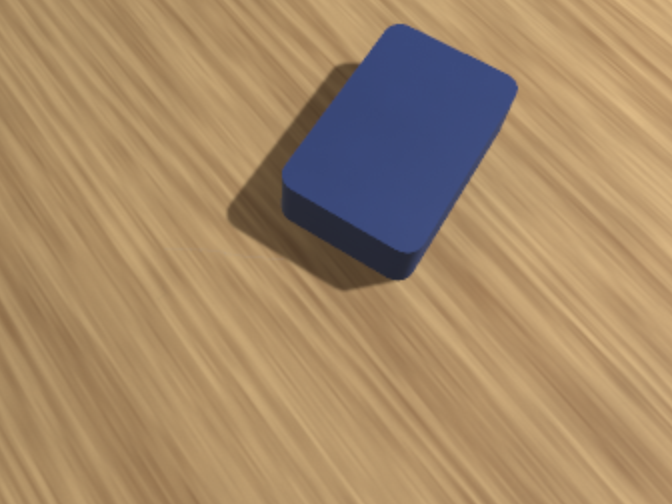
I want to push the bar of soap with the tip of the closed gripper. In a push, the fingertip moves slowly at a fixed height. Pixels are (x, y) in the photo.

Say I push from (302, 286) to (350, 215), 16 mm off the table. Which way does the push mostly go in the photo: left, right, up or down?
up

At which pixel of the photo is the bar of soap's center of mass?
(398, 147)

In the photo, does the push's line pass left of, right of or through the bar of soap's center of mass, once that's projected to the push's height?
Through it

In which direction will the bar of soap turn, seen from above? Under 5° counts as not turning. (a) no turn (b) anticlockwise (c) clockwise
a
